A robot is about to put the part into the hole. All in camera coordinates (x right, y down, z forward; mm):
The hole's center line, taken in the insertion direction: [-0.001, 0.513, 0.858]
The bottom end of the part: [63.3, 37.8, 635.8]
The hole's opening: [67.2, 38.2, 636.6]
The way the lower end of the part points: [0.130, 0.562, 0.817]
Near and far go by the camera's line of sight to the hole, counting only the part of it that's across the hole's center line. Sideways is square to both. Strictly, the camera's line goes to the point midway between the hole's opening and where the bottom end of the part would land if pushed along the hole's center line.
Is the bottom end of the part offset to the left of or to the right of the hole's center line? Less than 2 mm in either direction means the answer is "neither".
Left
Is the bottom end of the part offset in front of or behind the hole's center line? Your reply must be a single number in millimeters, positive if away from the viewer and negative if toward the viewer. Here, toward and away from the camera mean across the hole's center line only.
-0.9
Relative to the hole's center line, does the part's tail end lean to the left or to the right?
Left
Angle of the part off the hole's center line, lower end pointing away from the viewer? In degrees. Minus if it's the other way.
-2
